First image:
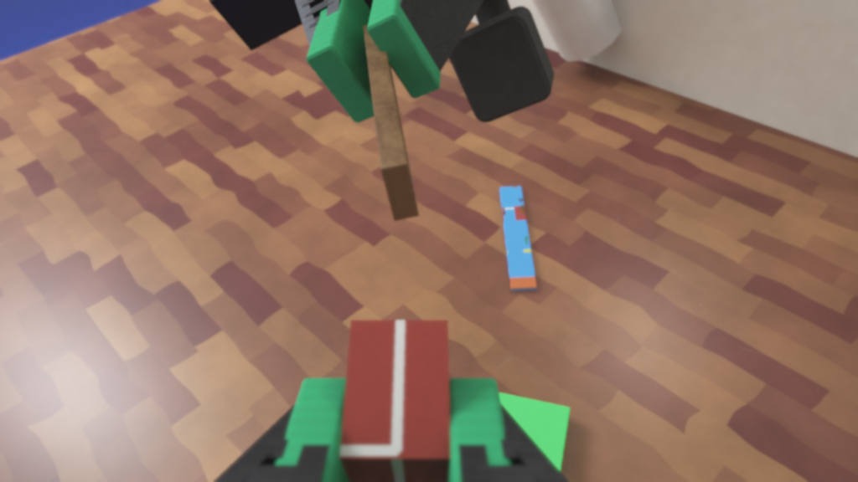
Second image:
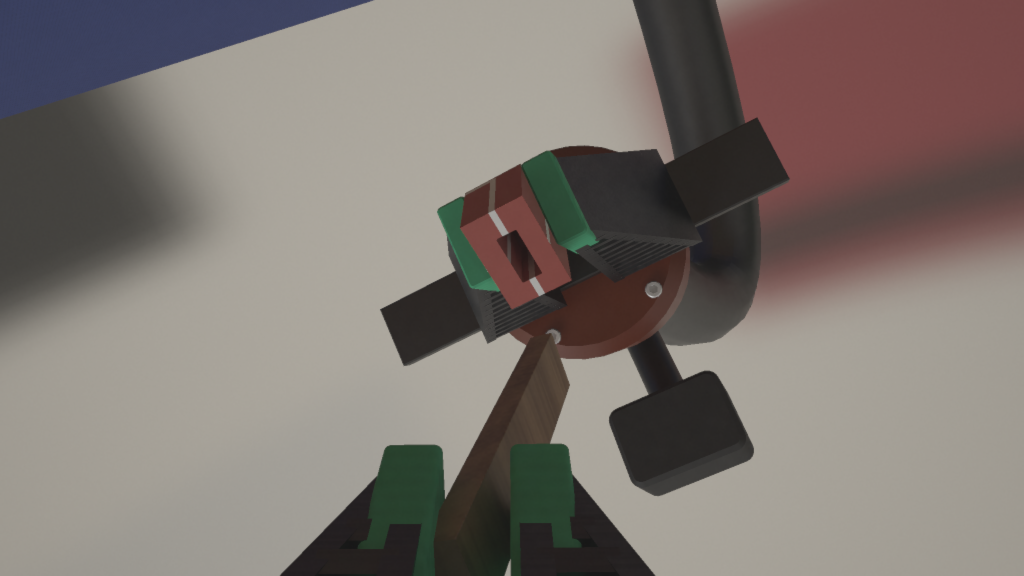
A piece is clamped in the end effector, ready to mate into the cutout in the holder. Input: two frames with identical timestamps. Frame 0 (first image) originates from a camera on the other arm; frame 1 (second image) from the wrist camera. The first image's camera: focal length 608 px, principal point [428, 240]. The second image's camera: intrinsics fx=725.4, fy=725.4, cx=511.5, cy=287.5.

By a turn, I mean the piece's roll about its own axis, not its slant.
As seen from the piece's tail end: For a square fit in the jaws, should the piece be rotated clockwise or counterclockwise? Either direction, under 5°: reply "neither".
clockwise
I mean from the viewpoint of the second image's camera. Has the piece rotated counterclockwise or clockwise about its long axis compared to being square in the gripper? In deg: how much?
19° counterclockwise
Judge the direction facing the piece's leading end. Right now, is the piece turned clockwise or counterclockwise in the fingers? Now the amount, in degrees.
19° clockwise
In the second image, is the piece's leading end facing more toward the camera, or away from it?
away
